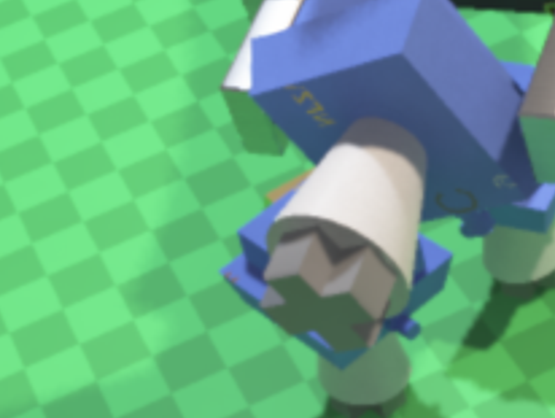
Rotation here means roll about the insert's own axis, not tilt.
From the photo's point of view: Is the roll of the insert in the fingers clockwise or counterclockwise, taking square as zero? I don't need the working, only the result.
counterclockwise
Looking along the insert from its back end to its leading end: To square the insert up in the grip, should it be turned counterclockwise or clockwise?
counterclockwise
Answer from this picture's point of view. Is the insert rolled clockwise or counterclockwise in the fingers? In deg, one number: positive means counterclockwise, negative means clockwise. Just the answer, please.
+24
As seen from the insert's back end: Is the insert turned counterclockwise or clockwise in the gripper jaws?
clockwise
